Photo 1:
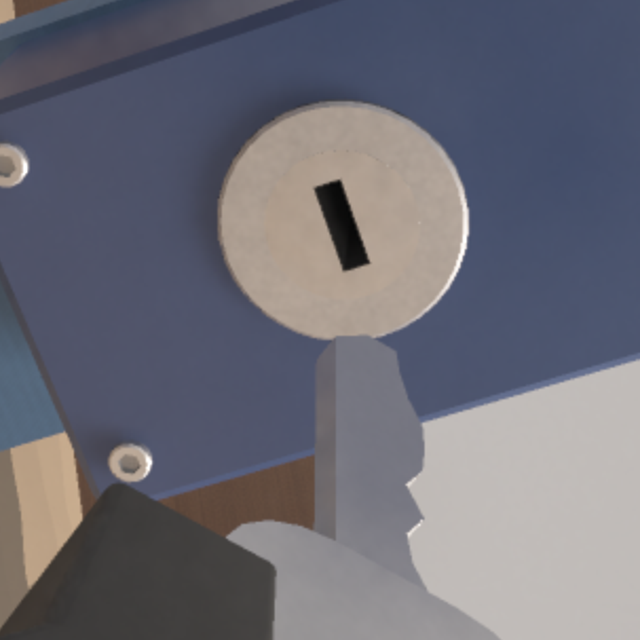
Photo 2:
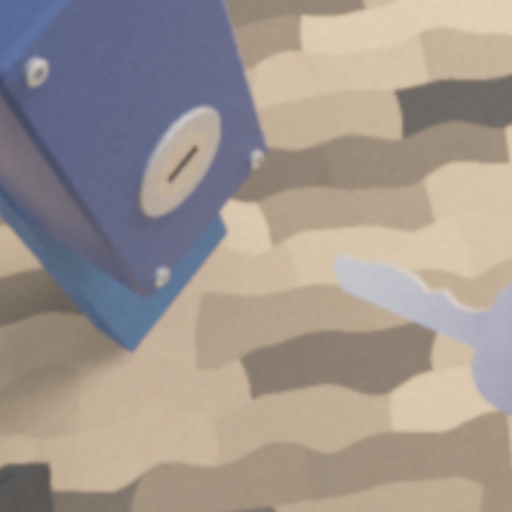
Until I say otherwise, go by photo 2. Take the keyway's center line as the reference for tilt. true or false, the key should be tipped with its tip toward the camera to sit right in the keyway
false

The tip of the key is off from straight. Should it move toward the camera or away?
away

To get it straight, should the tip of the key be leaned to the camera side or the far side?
Lean it 3° to the far side.

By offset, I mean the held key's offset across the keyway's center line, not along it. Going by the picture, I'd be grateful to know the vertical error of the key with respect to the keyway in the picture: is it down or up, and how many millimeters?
Up, 1 mm

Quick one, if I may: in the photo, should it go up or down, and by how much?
Down, 1 mm

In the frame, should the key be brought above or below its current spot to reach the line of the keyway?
Below

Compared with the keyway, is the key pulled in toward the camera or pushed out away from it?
Pulled in

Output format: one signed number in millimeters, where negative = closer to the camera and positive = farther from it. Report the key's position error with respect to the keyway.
-4

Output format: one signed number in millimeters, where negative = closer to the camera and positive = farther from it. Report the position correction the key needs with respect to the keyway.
4

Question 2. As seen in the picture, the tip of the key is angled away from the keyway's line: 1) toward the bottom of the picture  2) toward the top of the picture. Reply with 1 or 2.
1

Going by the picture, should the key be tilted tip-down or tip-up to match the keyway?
tip-up

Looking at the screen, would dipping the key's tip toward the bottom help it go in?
No
